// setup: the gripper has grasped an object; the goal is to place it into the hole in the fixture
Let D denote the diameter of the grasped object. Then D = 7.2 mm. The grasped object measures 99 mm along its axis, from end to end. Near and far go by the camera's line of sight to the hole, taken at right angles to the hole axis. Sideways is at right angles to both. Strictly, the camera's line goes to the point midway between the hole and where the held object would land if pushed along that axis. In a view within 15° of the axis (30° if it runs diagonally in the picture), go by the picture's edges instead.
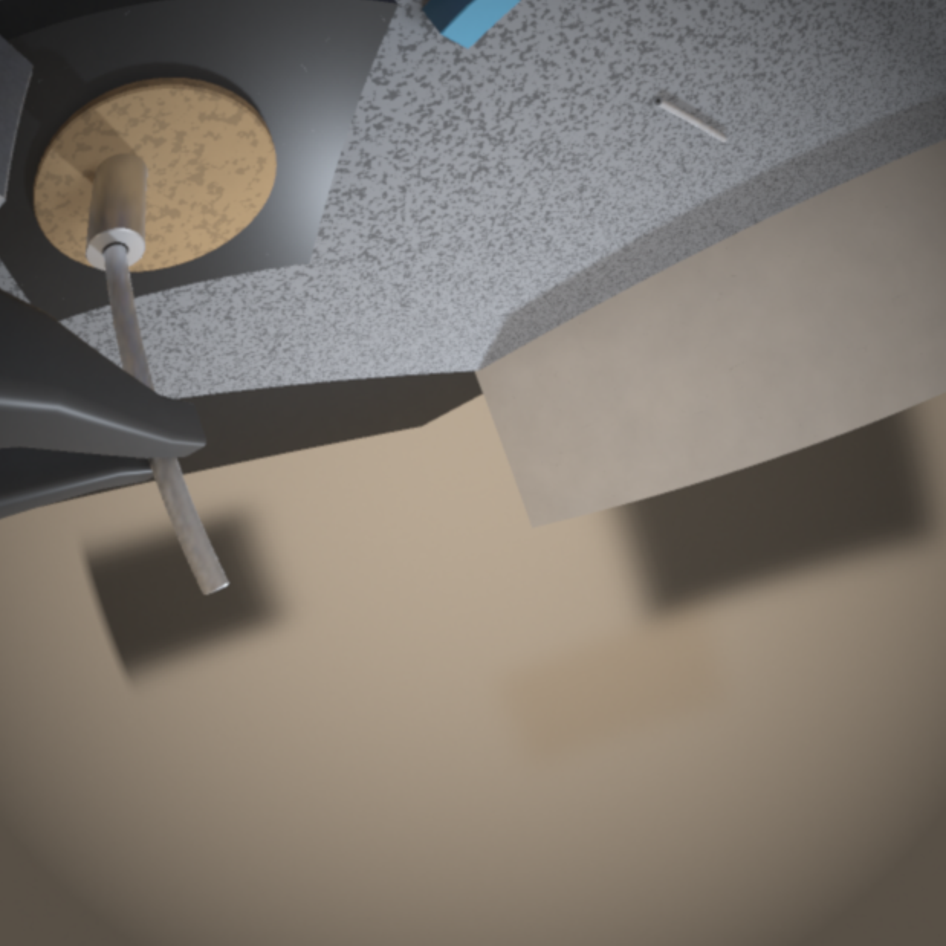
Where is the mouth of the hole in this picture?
(115, 251)
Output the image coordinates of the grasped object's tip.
(114, 253)
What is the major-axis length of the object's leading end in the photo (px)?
23
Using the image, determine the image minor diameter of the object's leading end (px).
14
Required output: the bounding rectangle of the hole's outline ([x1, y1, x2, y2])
[103, 242, 127, 259]
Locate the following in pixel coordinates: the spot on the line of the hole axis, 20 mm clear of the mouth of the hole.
(115, 307)
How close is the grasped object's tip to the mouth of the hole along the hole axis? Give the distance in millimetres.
0.6 mm
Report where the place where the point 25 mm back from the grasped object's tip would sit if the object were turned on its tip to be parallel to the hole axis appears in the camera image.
(115, 324)
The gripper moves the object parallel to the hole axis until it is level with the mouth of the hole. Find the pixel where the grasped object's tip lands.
(114, 251)
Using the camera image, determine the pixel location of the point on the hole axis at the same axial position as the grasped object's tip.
(115, 252)
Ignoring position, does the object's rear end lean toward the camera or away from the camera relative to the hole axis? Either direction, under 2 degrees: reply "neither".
neither
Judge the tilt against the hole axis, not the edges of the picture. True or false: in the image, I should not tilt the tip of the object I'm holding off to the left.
True
